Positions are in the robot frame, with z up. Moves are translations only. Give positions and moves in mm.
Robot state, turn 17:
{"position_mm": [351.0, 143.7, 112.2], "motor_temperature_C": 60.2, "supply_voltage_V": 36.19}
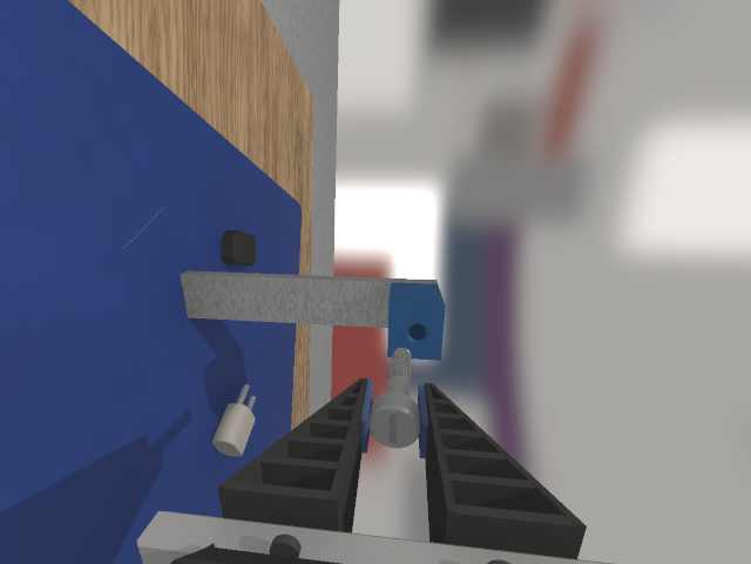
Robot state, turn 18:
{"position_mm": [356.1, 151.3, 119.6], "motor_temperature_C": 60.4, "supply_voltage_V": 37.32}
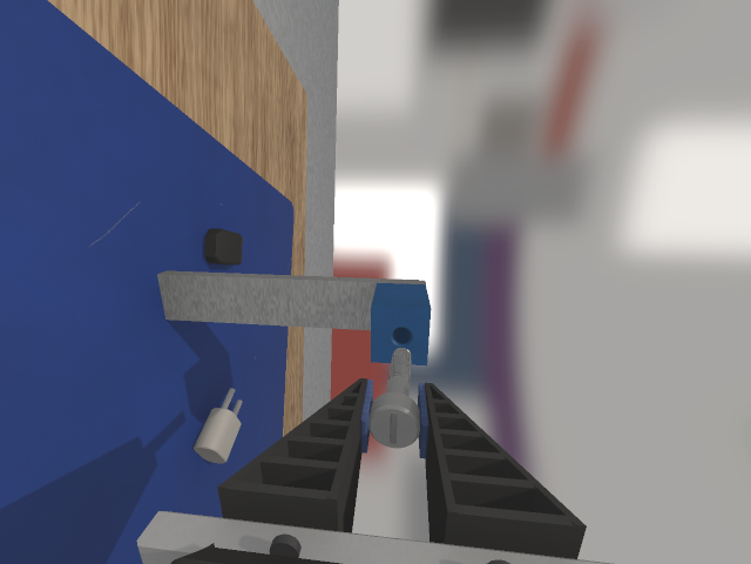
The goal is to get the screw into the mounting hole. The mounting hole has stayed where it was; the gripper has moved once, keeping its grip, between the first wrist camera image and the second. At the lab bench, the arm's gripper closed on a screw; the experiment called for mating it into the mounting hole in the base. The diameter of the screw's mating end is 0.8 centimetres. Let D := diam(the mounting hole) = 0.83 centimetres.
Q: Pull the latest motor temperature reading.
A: 60.4 C
